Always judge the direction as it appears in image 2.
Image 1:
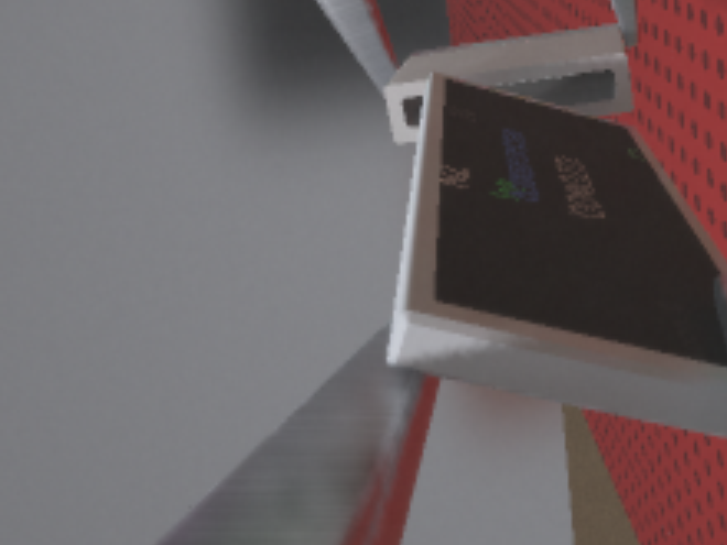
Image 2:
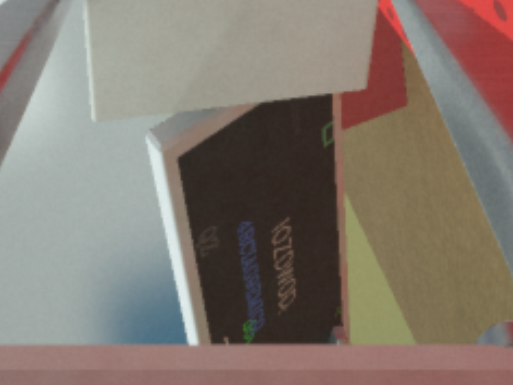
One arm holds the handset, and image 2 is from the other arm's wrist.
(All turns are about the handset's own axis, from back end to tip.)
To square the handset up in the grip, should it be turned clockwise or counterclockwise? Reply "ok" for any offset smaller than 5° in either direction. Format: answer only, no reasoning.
Clockwise
